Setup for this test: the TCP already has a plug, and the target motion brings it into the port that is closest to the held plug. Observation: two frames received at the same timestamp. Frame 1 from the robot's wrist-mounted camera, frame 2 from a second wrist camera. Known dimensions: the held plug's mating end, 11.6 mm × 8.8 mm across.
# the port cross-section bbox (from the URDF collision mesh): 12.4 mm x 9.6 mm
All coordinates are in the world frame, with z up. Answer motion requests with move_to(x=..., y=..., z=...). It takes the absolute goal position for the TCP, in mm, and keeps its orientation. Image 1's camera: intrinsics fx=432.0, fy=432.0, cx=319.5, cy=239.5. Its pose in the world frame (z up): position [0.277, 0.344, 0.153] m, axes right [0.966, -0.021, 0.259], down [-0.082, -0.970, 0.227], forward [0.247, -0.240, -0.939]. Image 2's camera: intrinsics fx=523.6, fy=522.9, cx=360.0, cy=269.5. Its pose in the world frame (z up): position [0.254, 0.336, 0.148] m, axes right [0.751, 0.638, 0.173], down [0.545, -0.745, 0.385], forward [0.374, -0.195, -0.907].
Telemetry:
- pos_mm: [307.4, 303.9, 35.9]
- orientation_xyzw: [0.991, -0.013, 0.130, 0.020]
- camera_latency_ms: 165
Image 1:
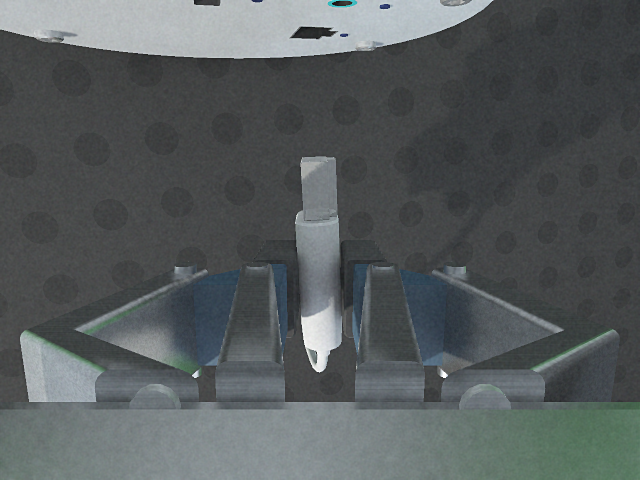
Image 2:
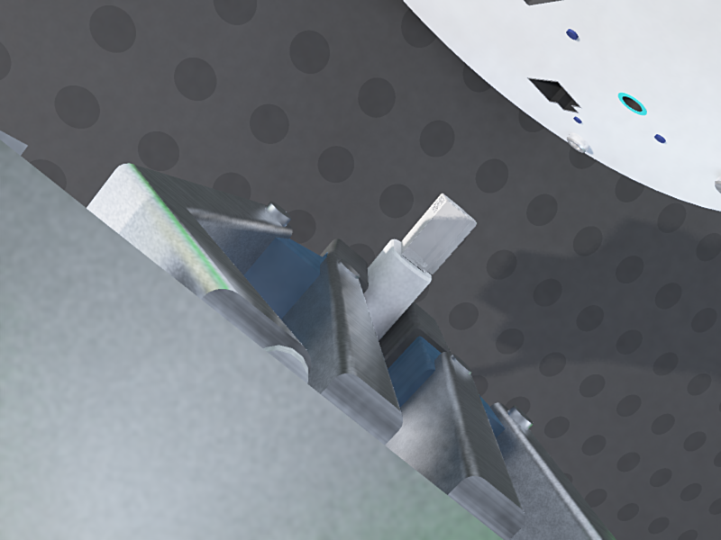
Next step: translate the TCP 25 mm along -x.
move_to(x=282.4, y=303.9, z=35.9)

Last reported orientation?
[0.991, -0.013, 0.130, 0.020]

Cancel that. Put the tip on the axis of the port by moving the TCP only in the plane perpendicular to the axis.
move_to(x=307.5, y=303.9, z=34.7)
